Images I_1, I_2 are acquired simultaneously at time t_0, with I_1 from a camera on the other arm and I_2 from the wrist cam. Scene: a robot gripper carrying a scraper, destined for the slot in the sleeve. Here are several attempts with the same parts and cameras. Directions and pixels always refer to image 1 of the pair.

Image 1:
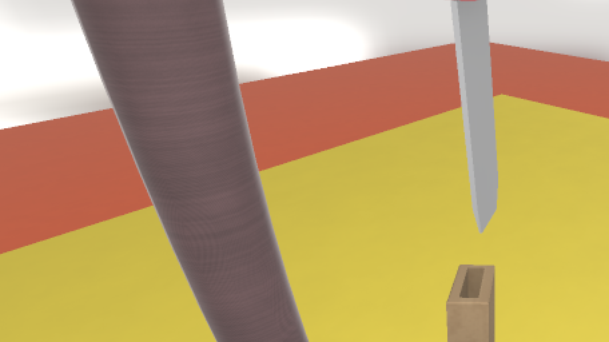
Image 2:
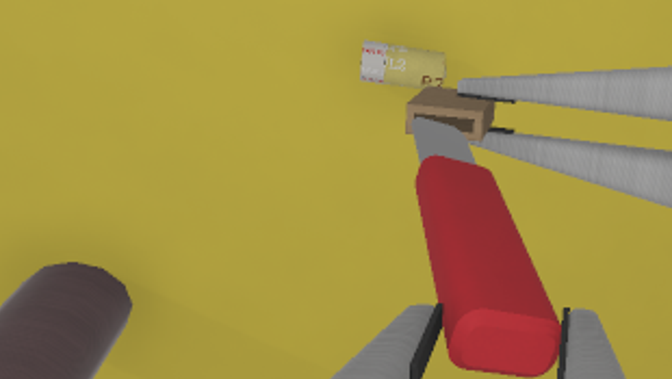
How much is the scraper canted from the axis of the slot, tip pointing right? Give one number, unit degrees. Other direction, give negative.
+4
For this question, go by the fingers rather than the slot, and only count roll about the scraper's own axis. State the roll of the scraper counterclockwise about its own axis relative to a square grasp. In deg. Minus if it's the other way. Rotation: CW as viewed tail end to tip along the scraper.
-18
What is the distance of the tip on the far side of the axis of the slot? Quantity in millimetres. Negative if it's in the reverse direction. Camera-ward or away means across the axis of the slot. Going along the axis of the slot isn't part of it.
-0.8
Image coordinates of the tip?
(488, 220)

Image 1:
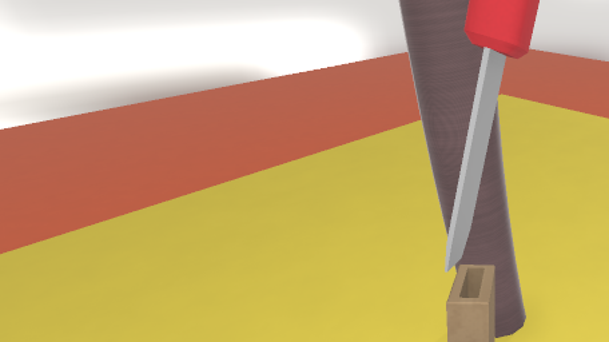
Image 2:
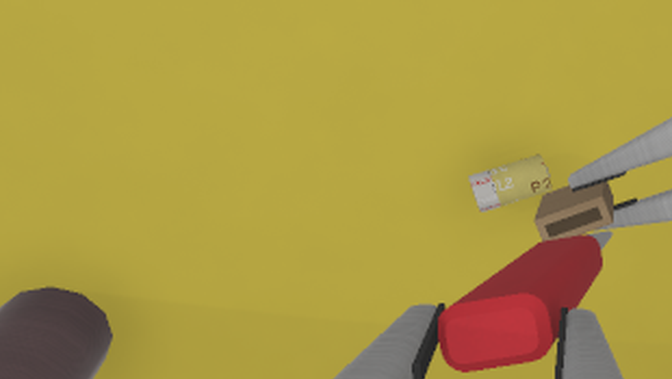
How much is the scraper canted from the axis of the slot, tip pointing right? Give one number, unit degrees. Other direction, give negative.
-12
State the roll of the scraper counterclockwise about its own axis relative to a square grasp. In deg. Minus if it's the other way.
+13
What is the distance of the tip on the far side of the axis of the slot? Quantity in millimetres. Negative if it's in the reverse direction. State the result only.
-4.5
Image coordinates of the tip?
(453, 264)

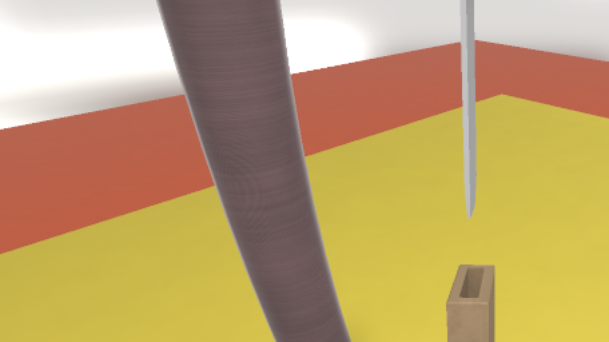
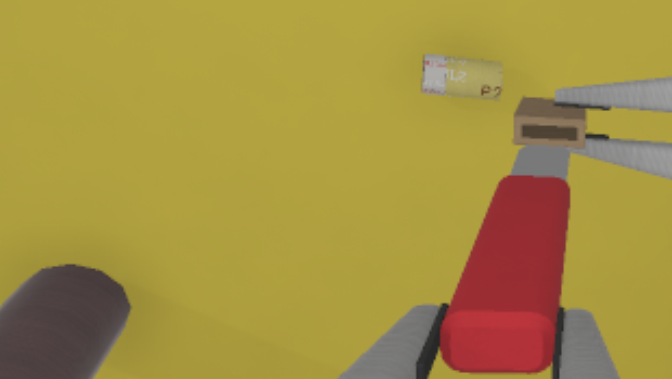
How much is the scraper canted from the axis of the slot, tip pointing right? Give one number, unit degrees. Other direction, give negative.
0
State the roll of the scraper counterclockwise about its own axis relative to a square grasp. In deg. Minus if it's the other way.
0
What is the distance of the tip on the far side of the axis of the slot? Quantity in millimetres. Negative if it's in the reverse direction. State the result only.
0.0
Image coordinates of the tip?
(471, 212)

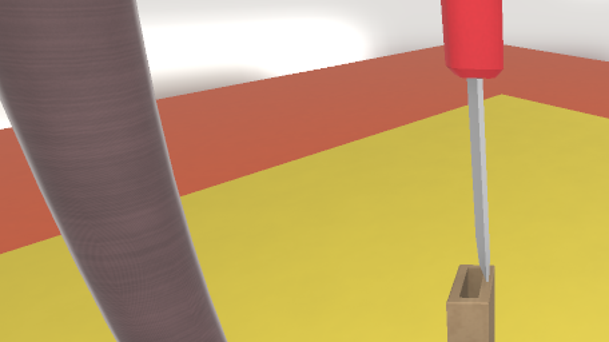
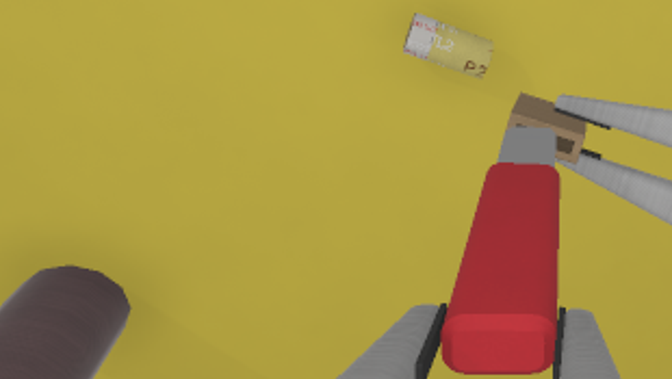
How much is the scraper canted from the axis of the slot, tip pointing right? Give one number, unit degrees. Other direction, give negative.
+2
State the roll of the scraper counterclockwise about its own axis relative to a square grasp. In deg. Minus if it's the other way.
0
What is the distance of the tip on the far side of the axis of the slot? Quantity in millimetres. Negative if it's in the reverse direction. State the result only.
+4.6
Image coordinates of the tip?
(483, 272)

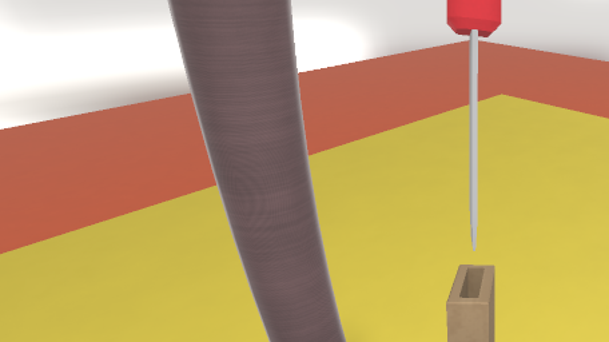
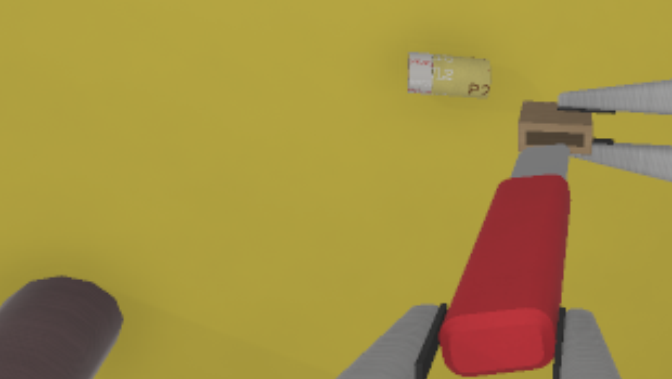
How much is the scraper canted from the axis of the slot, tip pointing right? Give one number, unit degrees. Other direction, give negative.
-1
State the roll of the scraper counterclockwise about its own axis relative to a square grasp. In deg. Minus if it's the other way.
+9
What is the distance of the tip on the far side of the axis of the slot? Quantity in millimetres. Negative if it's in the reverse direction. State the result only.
+2.9
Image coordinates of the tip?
(473, 243)
